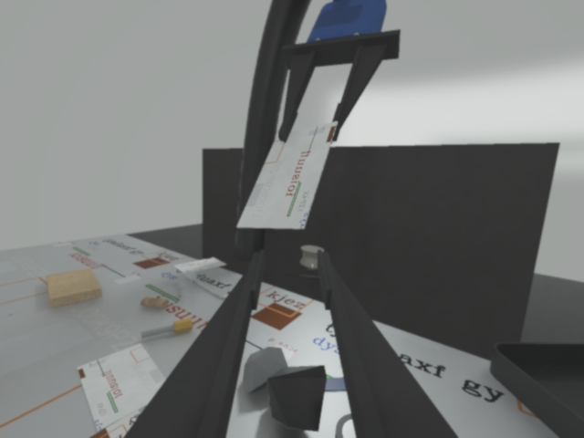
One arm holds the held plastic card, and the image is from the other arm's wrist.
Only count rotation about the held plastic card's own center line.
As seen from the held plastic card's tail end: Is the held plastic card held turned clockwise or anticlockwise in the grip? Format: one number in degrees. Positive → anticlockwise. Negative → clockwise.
-14.7

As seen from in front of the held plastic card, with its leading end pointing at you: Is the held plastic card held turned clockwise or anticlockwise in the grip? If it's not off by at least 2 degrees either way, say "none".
Anticlockwise
